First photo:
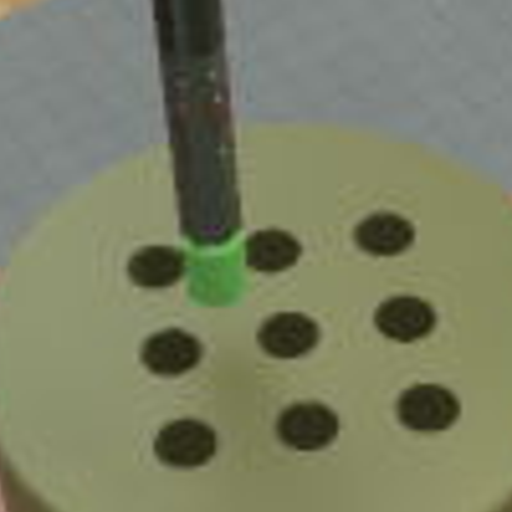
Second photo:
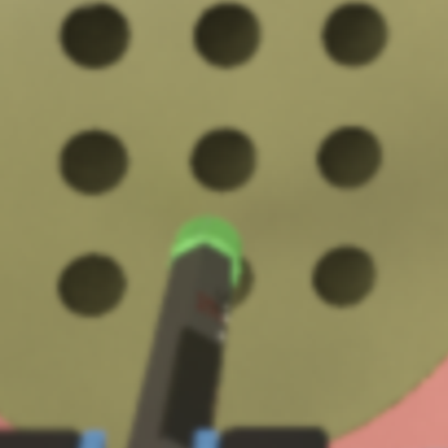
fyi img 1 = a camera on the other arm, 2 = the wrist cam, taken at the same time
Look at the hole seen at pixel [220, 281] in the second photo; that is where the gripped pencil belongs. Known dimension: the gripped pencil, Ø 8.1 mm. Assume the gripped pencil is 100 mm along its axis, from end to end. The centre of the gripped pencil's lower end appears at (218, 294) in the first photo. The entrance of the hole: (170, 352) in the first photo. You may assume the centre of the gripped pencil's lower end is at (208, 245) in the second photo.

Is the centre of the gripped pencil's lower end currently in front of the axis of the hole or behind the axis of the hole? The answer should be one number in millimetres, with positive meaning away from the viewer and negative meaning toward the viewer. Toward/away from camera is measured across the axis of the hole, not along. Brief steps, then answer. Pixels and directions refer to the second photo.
The second photo: leading end at (208, 245), hole at (220, 281)
The first photo: leading end at (218, 294), hole at (170, 352)
Let g be the gap along the axis, d the offset away from the second photo's camera, and s the offset to the right in the second photo
s ≈ 0.2 mm
In the second photo it looks -4.6 mm out along the axis: 0.37 g + 0.93 d = -4.6
In the first photo it looks 6.7 mm out along the axis: 0.68 g - 0.29 d - 0.68 s = 6.7
Solving: g = 6.8 mm, d = -7.6 mm
So: -7.6
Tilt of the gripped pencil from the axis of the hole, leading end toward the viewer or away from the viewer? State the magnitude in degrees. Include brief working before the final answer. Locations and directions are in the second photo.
Leading end at (208, 245)
50 mm back along its center line: (175, 423)
If it were straight, that would be at (277, 422)
The difference has a component of 33.5 px toward the viewer
At about 9.84 px/mm, that's 33.5 / 9.84 = 3.4 mm
Its tail end leans asin(3.4 / 50) = 4° that way, so its leading end points away from the viewer
So: away, 4°
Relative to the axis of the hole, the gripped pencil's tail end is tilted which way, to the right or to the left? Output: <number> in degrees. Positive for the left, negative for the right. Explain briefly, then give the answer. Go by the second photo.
Leading end at (208, 245)
50 mm back along its center line: (175, 423)
If it were straight, that would be at (277, 422)
The difference has a component of 95.7 px to the left
At about 10.97 px/mm, that's 95.7 / 10.97 = 8.7 mm
Its tail end leans asin(8.7 / 50) = 10° that way, so its leading end points to the right
So: 10
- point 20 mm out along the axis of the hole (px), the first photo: (157, 244)
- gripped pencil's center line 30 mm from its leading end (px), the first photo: (196, 89)
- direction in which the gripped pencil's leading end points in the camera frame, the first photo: [0.07, 0.67, 0.74]
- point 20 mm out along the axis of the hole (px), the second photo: (243, 341)
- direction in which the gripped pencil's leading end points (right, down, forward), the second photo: [-0.02, -0.19, 0.98]
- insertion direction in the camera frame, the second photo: [-0.21, -0.19, 0.96]
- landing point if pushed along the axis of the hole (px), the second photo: (201, 227)
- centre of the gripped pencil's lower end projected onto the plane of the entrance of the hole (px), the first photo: (221, 330)
